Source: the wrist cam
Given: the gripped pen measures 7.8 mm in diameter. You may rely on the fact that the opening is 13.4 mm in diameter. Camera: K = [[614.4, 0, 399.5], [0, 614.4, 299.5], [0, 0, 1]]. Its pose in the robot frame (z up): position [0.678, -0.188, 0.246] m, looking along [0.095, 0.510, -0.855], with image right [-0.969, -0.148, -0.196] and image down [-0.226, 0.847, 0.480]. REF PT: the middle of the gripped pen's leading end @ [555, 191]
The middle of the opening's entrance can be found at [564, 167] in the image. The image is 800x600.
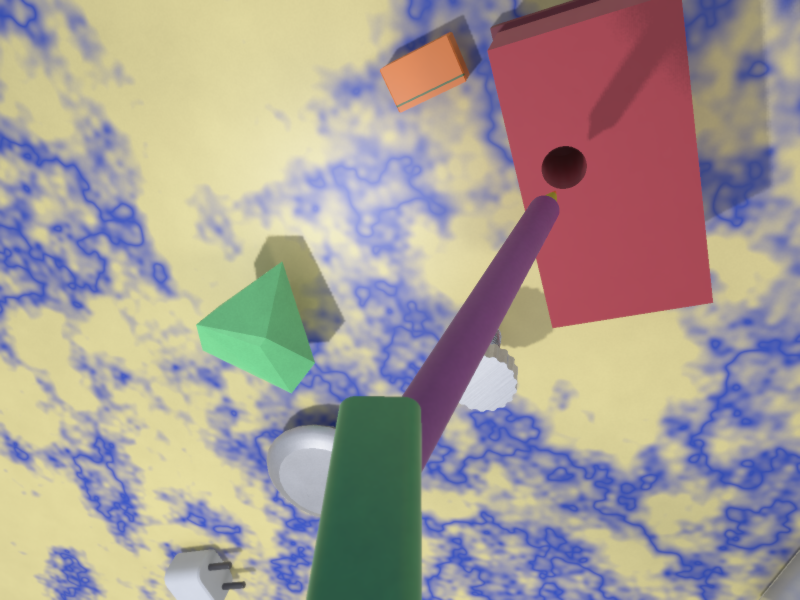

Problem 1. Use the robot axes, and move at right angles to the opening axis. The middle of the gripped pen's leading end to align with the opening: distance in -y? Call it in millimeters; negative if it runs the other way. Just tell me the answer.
1.1
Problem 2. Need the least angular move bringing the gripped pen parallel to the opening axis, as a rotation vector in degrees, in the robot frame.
[2, -12, 0]
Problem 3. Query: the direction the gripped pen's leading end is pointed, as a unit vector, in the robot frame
[-0.20, -0.04, -0.98]
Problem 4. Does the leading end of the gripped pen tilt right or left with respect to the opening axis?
Right
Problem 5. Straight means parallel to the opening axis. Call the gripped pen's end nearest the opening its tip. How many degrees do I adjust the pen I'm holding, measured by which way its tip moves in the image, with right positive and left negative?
-12°
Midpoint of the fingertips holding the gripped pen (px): [381, 451]
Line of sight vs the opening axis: 17 degrees
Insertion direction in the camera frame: [0.20, -0.48, 0.85]
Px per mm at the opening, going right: 3.4
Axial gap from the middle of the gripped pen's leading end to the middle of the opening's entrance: 20.9 mm
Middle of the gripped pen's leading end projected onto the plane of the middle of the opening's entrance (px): [553, 169]
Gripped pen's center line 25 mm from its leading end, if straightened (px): [557, 225]
